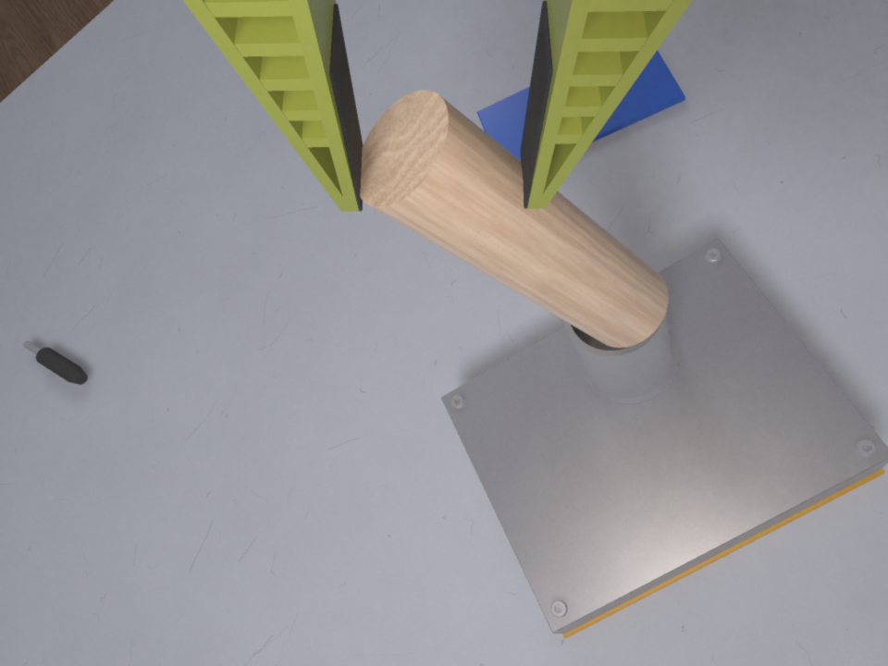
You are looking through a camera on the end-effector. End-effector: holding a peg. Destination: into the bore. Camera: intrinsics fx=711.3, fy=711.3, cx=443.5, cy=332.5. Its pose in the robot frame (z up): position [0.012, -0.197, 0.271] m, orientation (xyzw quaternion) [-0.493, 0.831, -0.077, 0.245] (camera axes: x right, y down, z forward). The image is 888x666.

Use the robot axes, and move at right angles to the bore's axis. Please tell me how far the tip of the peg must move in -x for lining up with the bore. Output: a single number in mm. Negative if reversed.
-3.3

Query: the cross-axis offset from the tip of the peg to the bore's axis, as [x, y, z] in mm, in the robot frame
[3.3, 3.3, 0.0]

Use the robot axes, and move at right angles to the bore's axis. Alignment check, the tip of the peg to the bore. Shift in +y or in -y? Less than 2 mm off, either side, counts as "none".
+y

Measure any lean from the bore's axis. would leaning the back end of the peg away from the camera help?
no

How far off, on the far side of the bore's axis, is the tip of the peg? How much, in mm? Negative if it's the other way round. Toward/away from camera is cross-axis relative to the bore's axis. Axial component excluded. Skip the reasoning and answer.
-2.3

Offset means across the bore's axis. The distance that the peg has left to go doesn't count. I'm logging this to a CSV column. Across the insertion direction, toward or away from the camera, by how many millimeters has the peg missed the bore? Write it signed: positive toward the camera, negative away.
2.3

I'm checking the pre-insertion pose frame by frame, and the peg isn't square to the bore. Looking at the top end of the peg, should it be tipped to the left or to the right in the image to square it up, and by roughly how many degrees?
To the right, about 21°
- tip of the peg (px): x=626, y=305
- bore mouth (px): x=612, y=309
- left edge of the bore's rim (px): x=569, y=321
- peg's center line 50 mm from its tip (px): x=527, y=236
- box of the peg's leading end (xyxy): [587, 264, 668, 347]
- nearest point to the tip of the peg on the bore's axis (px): x=610, y=302
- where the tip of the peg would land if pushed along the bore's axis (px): x=628, y=312
